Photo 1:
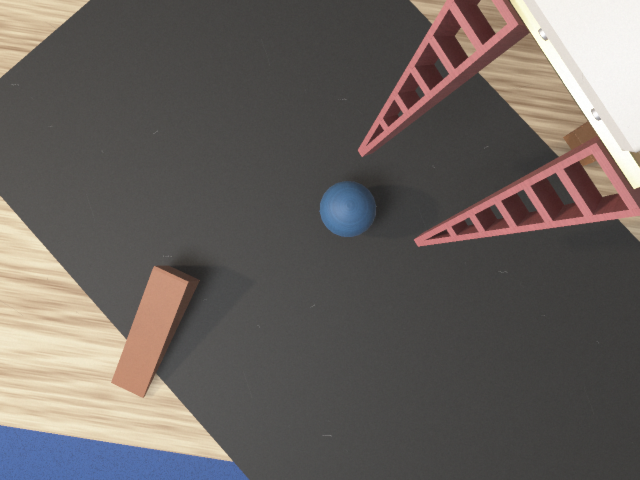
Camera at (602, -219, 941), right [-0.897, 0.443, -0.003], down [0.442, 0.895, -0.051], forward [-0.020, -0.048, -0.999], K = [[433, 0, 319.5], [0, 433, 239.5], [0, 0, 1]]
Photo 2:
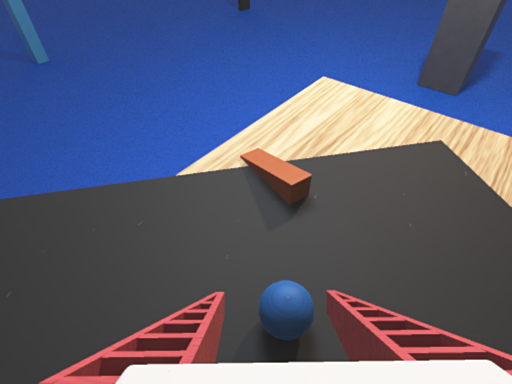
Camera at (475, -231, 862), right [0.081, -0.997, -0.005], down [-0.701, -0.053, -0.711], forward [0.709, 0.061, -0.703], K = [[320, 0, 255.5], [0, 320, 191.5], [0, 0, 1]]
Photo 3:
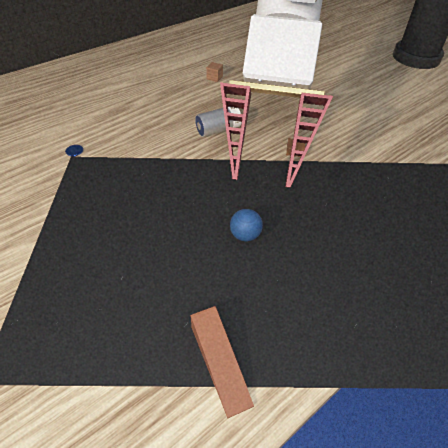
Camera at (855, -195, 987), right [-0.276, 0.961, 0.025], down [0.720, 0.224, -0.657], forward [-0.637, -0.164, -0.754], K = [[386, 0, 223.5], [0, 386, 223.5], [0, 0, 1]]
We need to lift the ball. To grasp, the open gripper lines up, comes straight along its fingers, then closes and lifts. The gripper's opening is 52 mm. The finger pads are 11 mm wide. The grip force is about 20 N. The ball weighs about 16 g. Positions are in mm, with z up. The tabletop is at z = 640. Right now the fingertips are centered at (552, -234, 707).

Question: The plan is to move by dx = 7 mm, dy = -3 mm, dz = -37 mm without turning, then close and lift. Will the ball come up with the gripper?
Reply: No
